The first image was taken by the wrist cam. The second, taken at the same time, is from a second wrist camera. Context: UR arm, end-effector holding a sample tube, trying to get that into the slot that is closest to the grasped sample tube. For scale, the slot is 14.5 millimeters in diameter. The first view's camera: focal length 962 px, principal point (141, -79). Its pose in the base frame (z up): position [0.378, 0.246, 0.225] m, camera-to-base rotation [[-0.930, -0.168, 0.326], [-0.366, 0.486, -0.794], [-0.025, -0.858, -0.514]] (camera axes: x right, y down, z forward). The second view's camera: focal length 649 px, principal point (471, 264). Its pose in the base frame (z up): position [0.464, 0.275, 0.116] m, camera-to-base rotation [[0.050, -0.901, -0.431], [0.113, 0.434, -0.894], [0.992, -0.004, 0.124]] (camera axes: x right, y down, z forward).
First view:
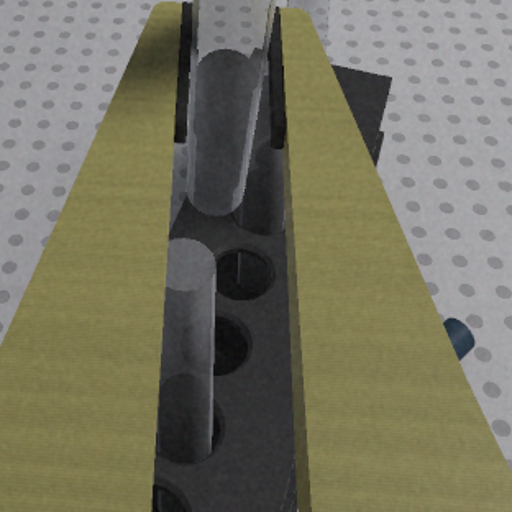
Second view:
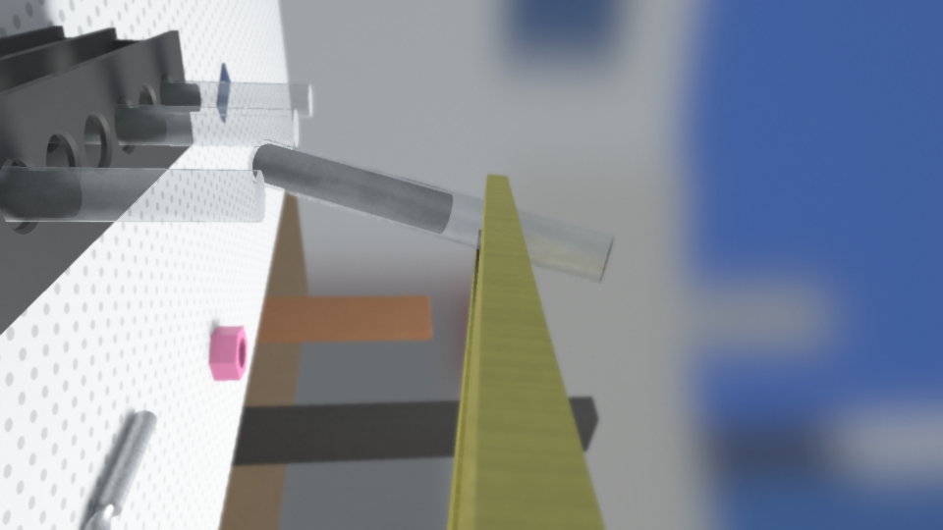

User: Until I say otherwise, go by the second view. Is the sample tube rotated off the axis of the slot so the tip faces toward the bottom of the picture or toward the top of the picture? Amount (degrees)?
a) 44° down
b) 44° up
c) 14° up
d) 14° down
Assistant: c

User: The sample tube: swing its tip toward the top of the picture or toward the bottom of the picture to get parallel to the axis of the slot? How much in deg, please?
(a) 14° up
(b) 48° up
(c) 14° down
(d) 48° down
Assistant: c

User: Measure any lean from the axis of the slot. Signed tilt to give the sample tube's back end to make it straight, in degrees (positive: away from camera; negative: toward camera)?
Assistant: +18°

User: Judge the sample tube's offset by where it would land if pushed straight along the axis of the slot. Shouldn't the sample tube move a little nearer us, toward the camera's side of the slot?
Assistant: Yes

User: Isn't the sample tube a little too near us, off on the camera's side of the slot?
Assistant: No
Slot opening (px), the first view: (214, 342)
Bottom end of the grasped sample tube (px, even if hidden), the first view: (215, 189)
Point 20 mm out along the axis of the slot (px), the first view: (215, 279)
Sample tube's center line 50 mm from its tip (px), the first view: (227, 69)
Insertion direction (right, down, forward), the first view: [0.02, 0.86, 0.51]
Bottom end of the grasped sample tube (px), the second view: (259, 160)
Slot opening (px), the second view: (64, 165)
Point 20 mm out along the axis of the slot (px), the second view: (156, 166)
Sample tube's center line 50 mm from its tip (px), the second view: (454, 216)
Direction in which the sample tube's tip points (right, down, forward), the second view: [-0.95, -0.28, 0.15]
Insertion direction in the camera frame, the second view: [-0.99, 0.00, -0.12]
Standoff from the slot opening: 43.1 mm
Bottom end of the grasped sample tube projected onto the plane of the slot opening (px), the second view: (67, 158)
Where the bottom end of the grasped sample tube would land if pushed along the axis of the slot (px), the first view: (212, 332)
